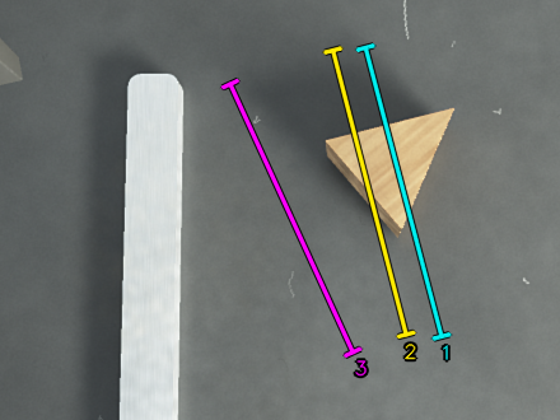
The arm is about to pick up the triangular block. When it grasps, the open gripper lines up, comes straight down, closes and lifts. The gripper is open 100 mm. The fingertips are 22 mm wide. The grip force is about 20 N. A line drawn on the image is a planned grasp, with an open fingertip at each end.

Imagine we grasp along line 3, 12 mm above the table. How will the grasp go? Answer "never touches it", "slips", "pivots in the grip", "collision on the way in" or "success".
never touches it
